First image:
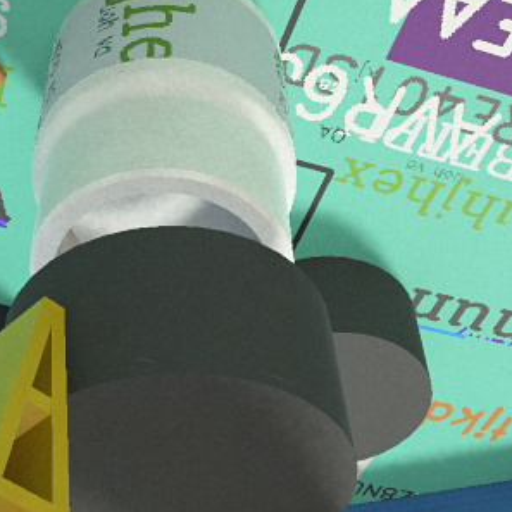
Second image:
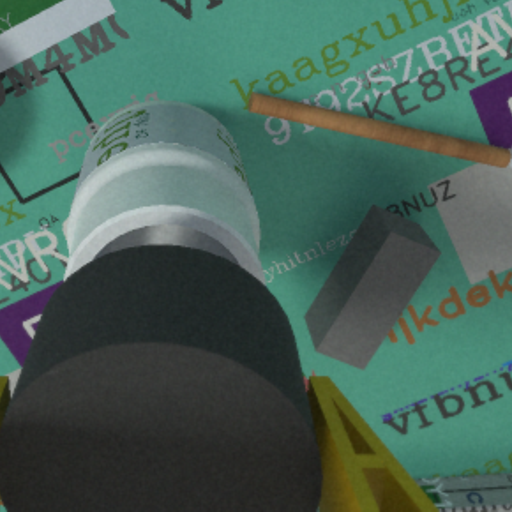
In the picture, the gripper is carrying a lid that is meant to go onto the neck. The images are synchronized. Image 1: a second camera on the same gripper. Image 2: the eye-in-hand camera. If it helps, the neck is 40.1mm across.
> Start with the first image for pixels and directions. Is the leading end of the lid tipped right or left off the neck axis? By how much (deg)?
3° left
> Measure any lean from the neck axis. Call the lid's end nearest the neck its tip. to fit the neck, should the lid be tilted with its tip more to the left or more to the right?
right
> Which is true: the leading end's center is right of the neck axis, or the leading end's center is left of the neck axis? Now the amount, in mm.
1.1 mm right
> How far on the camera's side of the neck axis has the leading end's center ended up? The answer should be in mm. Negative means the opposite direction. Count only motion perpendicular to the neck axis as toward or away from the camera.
1.0
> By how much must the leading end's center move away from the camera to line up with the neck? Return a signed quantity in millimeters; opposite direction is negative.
1.0
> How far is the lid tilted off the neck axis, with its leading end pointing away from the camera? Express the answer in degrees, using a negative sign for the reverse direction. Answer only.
-2
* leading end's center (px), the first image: (167, 345)
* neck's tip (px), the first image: (161, 278)
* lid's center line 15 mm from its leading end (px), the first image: (171, 431)
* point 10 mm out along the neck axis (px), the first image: (160, 325)
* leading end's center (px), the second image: (164, 358)
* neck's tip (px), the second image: (164, 299)
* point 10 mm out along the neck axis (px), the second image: (164, 333)
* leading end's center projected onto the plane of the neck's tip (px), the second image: (163, 306)
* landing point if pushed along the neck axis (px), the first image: (169, 273)
